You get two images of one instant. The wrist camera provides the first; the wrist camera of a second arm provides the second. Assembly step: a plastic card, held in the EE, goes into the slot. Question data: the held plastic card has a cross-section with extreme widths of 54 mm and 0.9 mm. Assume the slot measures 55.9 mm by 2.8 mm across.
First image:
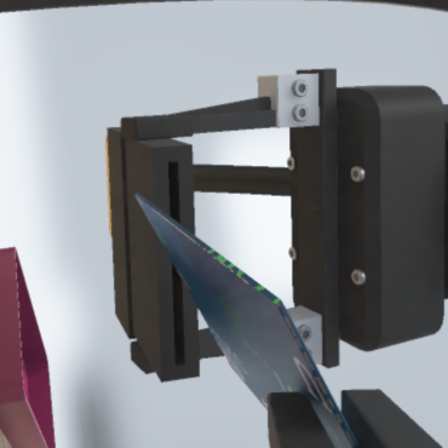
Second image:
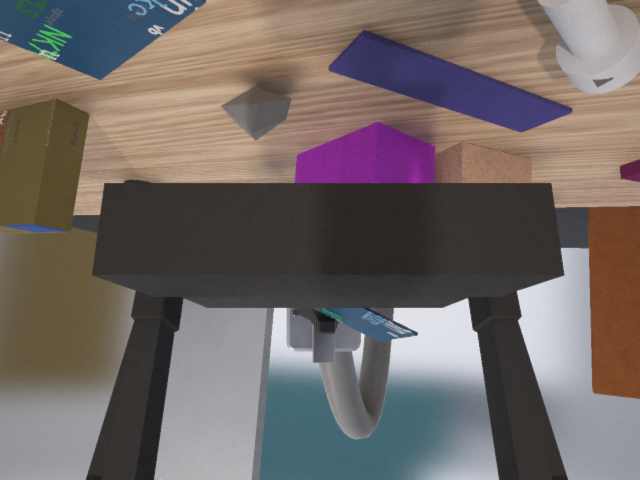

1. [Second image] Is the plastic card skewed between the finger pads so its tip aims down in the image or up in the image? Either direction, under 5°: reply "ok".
up
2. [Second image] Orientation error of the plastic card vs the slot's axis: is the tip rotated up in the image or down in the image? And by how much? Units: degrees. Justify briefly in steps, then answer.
Tip at (333, 292)
50 mm back along its center line: (329, 307)
If it were straight, that would be at (330, 309)
The difference has a component of 1.3 px up in the image
At about 2.51 px/mm, that's 1.3 / 2.51 = 0.5 mm
Its rear end leans asin(0.5 / 50) = 1° that way, so its tip points down in the image
Answer: 1° down
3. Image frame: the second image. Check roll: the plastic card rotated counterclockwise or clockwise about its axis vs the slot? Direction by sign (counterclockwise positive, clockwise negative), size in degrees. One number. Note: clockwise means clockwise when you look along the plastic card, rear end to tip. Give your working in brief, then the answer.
Across its tip, its midline runs from (256, 253) to (413, 332)
Matched to the slot, that would run from (245, 291) to (420, 292)
So it's rolled about 27° counterclockwise
Answer: 27
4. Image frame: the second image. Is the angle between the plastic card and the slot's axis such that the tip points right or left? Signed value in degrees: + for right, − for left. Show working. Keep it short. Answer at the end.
Tip at (333, 292)
50 mm back along its center line: (329, 307)
If it were straight, that would be at (330, 309)
The difference has a component of 0.6 px left
At about 2.49 px/mm, that's 0.6 / 2.49 = 0.2 mm
Its rear end leans asin(0.2 / 50) = 0° that way
Answer: 0
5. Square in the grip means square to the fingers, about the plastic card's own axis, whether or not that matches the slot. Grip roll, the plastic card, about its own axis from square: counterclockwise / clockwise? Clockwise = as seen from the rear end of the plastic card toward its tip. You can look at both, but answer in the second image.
counterclockwise
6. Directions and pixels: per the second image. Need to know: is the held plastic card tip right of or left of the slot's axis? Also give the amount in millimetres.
2.6 mm right
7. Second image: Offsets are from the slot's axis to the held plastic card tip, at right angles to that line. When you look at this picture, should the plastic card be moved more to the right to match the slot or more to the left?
left
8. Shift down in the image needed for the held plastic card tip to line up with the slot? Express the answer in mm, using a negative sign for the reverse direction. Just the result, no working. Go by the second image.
-0.1
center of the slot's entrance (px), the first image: (176, 264)
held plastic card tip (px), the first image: (185, 282)
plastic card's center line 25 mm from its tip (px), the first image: (216, 314)
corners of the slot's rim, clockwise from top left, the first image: (168, 161), (178, 161), (185, 364), (175, 365)
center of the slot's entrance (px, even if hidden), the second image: (324, 288)
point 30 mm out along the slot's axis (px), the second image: (324, 300)
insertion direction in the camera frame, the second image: [0.00, -0.26, -0.97]
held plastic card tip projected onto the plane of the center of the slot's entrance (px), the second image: (334, 288)
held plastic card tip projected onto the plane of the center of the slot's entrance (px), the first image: (177, 274)
